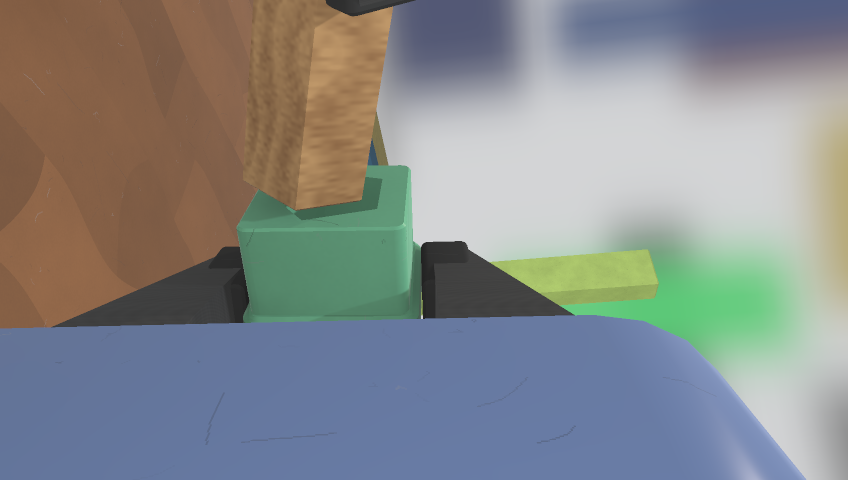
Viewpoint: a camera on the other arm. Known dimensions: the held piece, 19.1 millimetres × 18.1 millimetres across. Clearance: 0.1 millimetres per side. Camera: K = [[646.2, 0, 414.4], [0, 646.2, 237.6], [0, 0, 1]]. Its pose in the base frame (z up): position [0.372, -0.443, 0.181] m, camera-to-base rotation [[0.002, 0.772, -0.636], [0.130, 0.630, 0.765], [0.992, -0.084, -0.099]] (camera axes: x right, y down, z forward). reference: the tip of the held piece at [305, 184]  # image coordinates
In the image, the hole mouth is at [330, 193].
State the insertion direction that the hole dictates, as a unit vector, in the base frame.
[0.37, 0.92, -0.09]

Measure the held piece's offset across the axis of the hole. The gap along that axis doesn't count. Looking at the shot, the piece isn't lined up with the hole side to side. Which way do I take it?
Right

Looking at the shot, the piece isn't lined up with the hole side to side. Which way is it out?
Left

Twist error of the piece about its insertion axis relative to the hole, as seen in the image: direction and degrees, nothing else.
counterclockwise 19.2°

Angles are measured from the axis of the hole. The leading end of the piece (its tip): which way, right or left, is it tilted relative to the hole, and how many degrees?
Left, 11.7°

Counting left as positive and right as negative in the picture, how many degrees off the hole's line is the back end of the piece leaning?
-11.7°

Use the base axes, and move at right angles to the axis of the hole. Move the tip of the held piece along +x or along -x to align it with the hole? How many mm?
0.5 mm -x

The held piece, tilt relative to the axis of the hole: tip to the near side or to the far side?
far side

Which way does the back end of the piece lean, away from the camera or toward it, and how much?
Toward the camera, 3.7 degrees.

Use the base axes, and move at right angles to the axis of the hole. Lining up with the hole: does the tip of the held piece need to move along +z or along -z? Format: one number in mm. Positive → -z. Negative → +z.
-3.9

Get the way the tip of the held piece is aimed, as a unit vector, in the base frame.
[0.34, 0.89, -0.30]

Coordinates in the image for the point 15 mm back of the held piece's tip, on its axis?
[315, 97]

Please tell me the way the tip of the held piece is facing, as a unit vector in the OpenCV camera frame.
[-0.18, 0.85, 0.49]

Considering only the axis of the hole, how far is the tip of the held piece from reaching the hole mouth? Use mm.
2.1 mm

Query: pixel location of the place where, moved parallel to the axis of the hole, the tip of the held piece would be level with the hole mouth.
[306, 195]
